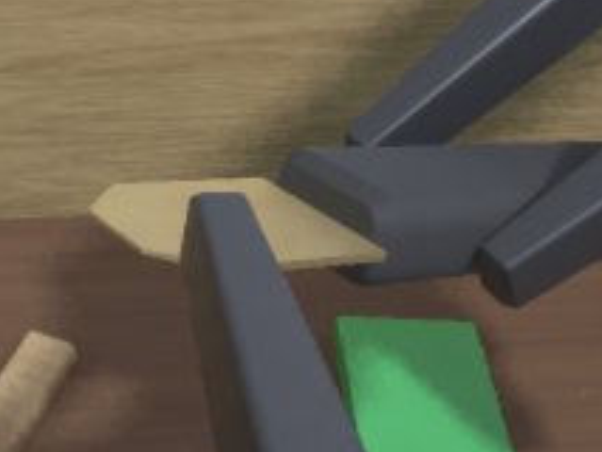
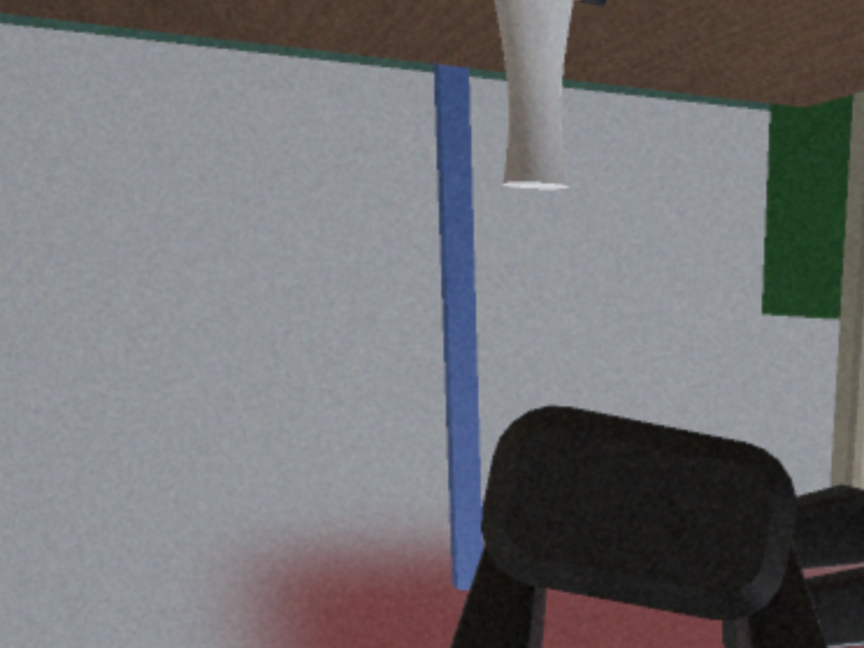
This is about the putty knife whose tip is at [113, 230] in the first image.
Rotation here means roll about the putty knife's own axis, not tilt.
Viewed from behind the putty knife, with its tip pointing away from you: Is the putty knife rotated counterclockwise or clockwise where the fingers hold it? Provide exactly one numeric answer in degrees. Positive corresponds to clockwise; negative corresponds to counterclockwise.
11
